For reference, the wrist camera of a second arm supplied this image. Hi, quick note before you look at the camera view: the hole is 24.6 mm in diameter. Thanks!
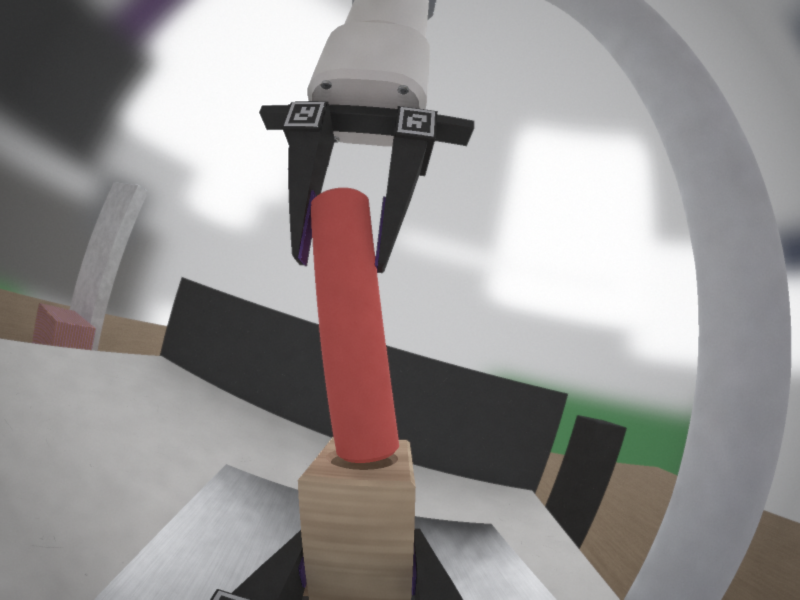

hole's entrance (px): [361, 457]
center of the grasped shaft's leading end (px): [368, 453]
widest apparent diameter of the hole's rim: 62 px
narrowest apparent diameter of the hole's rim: 19 px
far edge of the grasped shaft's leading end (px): [368, 446]
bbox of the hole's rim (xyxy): [331, 448, 392, 467]
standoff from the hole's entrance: 2.9 mm
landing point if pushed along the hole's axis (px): [368, 460]
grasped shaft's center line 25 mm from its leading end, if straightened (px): [369, 391]
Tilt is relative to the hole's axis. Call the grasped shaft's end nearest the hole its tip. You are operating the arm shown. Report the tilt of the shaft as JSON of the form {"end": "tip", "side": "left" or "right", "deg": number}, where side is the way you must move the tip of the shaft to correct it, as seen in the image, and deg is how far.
{"end": "tip", "side": "left", "deg": 8.4}
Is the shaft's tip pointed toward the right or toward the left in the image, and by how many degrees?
Toward the right, 8.4°
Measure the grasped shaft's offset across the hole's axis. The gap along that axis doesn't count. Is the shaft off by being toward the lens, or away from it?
Toward the lens, 3.7 mm.
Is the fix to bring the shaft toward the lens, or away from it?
Away from the lens, 3.7 mm.
